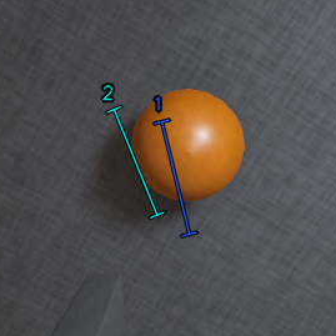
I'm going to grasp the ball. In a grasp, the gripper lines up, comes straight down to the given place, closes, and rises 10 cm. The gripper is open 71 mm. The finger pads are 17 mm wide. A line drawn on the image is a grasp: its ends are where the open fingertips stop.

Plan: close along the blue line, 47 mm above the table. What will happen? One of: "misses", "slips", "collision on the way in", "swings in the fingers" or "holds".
collision on the way in
